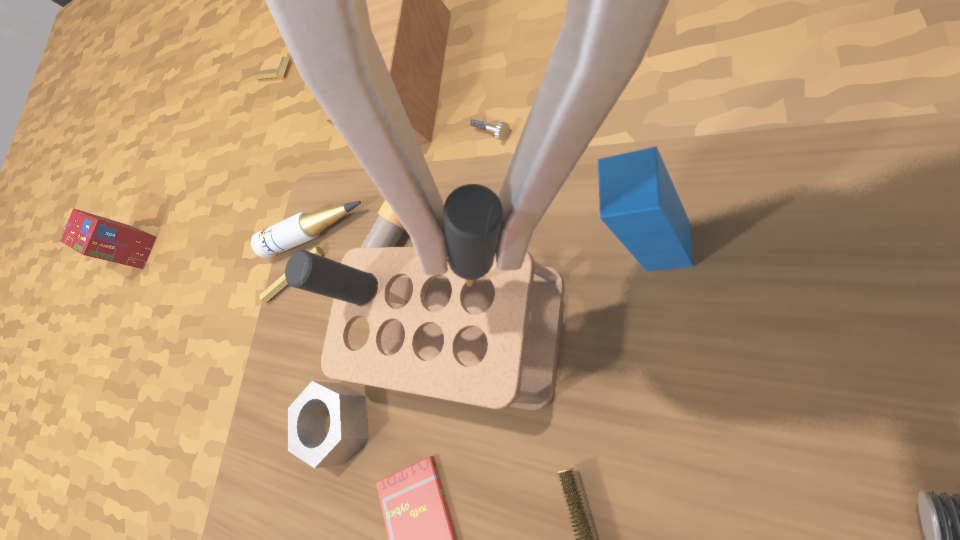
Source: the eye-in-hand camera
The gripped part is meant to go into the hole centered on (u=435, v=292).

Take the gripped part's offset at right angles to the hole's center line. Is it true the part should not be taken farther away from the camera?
No

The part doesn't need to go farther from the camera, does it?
Yes, it does.

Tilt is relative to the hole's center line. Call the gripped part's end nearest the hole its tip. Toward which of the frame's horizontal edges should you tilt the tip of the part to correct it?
Toward the top edge

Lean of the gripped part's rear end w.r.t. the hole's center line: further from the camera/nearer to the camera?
Nearer

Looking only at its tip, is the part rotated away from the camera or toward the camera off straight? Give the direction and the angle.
Away from the camera, 29°
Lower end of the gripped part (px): [469, 284]
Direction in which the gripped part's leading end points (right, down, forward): [-0.02, 0.31, 0.95]
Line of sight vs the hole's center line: 37°
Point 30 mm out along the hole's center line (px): [392, 276]
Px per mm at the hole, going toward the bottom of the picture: 2.3
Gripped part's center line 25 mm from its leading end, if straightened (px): [435, 269]
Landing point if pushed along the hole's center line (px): [474, 286]
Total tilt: 32°
